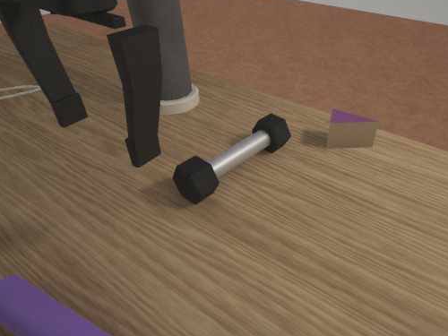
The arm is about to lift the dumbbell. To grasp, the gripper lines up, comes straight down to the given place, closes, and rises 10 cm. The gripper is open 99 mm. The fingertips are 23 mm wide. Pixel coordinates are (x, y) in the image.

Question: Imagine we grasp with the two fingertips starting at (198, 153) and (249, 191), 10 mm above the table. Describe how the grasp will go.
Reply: It's held firmly, and lifts cleanly.
